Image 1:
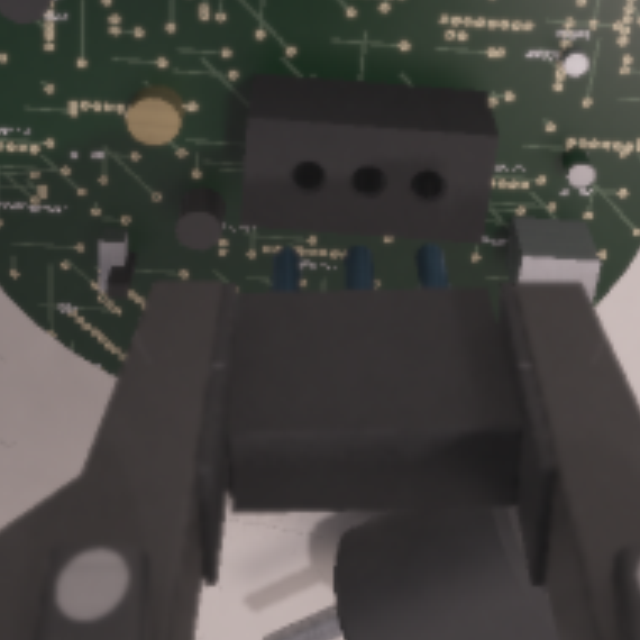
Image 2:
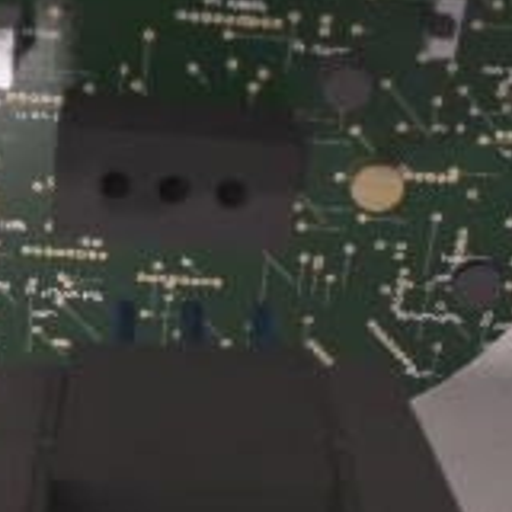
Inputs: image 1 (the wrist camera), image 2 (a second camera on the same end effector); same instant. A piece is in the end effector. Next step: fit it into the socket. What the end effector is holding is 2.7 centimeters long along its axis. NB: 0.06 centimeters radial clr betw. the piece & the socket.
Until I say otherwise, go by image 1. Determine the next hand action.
Roll the piece 5 degrees clockwise, as seen from its tail end. Move the piece 1.5 mm right and 4.2 mm farther from the camera. Then guide it straight in.
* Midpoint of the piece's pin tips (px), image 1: (358, 256)
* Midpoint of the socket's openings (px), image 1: (367, 182)
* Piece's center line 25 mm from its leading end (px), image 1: (373, 449)
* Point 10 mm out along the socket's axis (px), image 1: (370, 232)
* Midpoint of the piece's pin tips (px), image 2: (191, 311)
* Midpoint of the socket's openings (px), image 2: (174, 191)
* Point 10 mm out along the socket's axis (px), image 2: (175, 234)
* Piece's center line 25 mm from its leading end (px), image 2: (191, 497)
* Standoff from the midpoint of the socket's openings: 19.3 mm
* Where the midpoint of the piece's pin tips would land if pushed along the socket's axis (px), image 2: (186, 217)
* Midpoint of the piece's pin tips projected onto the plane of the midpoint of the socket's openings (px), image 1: (355, 155)

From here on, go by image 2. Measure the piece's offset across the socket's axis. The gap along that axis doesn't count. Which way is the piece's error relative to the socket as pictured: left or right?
Right

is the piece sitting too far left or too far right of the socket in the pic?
too far right
